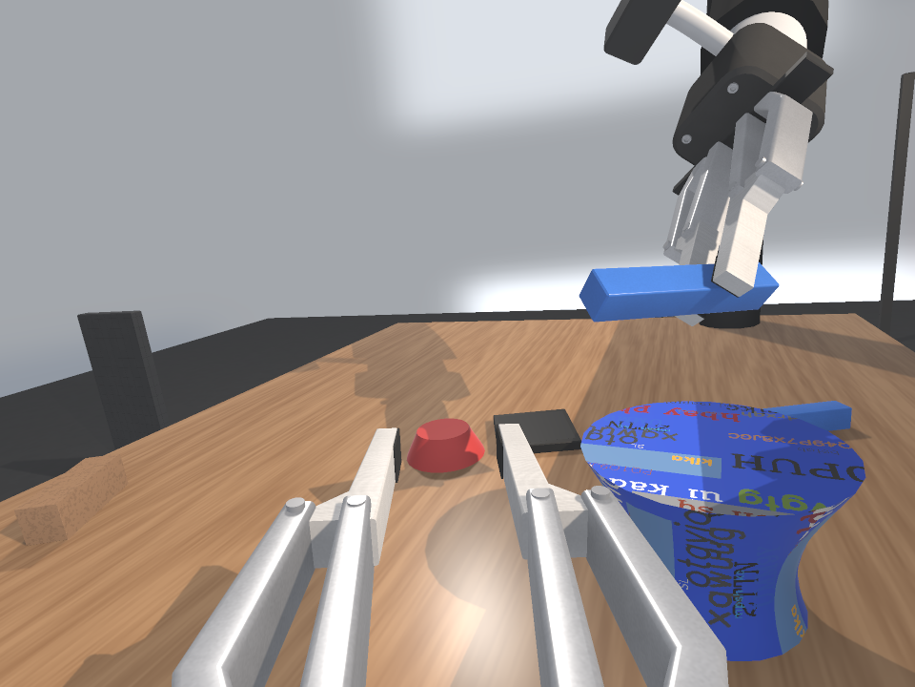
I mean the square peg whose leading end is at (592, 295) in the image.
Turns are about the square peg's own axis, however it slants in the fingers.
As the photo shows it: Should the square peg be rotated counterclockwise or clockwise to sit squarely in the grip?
Clockwise
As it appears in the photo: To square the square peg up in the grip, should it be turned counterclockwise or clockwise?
Clockwise
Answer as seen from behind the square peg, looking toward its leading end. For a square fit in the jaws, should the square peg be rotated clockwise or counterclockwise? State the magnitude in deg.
Counterclockwise, 16°
